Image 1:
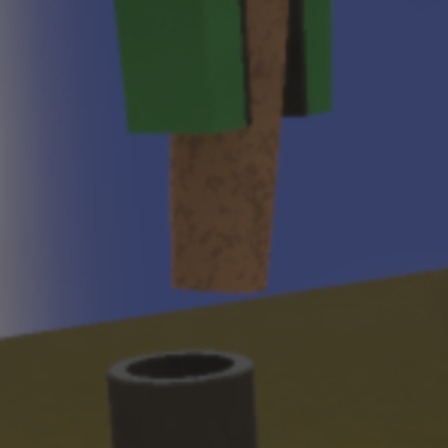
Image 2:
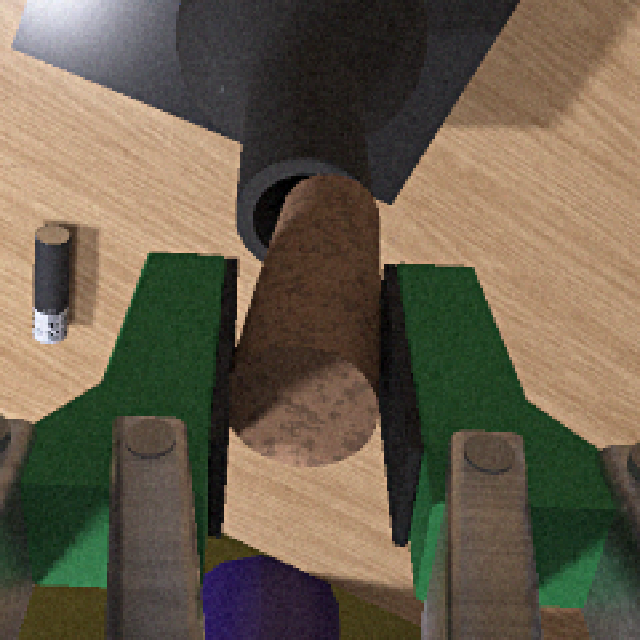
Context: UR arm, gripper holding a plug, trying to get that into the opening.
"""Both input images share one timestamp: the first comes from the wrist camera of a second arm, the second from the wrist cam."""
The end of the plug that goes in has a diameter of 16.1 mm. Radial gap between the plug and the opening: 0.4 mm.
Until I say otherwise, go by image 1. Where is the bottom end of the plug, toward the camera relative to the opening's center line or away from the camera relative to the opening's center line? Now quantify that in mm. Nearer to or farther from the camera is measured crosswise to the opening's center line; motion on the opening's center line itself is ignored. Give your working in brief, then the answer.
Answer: Image 1: tip at (218, 288), opening at (180, 365)
Image 2: tip at (330, 217), opening at (305, 219)
Let g be the gap along the axis, d the offset away from image 1's camera, and s the offset to the right in image 1
s ≈ 6.5 mm
In image 1 it looks 11.1 mm out along the axis: 0.98 g + 0.22 d = 11.1
In image 2 it looks 3.7 mm across the axis (right is positive): -0.91 d - 0.41 s = 3.7
Solving: g = 12.9 mm, d = -7.0 mm
=> Toward, 7.0 mm

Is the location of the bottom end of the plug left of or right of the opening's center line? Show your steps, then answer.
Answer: Tip at (218, 288), opening at (180, 365)
Gap along the axis ≈ 13.0 mm
Pushed straight in, it lands at (223, 373)
Its miss has a component of 43.0 px right
Scale that way ≈ 6.61 px/mm
Offset = 43.0 / 6.61 = 6.5 mm
=> Right

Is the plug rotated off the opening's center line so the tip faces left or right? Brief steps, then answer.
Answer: Tip at (218, 288)
20 mm back along its center line: (224, 151)
If it were straight, that would be at (211, 152)
The difference has a component of 12.9 px right
At about 6.86 px/mm, that's 12.9 / 6.86 = 1.9 mm
Its tail end leans asin(1.9 / 20) = 5° that way, so its tip points left
=> Left

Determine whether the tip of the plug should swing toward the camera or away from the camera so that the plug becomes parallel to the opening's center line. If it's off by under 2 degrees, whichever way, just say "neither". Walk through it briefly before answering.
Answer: If it were straight, the plug would be seen about 80° from end-on
It's seen about 85° from end-on
Its tail end leans 85 - 80 = 5° away from the camera, so its tip points toward the camera
=> Away
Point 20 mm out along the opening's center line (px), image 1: (172, 236)
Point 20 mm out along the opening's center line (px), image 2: (307, 295)
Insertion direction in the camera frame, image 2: [0.02, -0.54, 0.84]
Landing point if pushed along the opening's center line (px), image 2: (327, 171)
